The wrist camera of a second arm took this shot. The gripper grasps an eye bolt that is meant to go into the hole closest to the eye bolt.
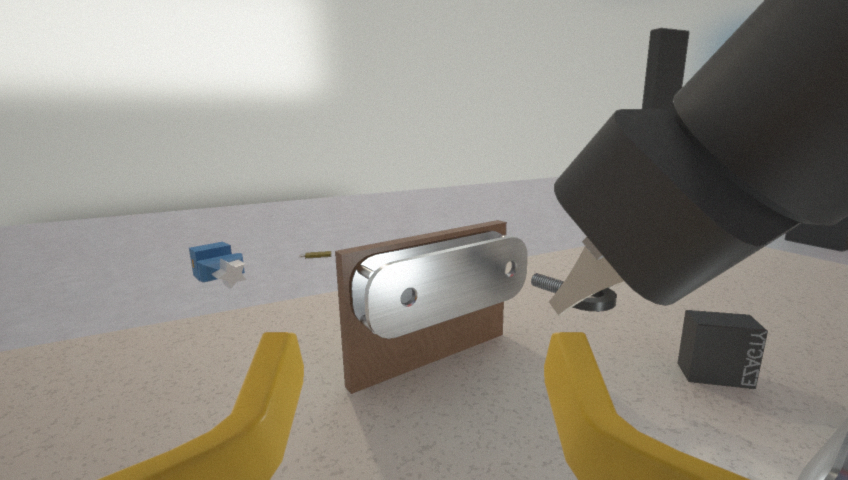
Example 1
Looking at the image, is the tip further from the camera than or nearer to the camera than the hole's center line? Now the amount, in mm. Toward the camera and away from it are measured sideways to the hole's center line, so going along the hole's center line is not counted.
Further, 7.4 mm

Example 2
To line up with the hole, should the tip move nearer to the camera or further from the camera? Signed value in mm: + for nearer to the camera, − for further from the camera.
+7.4

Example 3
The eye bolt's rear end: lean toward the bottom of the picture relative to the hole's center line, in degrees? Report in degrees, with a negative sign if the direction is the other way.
-2

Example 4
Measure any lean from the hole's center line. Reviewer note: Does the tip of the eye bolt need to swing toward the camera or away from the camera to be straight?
The tip needs to swing 4° away from the camera.

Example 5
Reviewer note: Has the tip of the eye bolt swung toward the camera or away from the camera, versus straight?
The tip has swung 4° toward the camera.

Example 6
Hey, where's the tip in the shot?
[534, 279]

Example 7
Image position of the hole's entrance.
[511, 268]

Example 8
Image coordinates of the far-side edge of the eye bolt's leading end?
[538, 280]

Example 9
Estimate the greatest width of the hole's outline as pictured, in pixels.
15 px

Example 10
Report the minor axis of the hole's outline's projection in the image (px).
10 px

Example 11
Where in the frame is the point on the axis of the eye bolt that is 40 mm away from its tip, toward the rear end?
[602, 301]

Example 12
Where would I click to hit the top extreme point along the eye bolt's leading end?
[537, 272]

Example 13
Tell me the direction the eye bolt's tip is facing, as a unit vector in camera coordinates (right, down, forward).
[-0.63, -0.20, 0.75]

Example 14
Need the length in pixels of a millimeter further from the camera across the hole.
1.2

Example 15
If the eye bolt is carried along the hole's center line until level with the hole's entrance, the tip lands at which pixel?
[518, 273]

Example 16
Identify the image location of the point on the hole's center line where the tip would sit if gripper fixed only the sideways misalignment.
[527, 274]
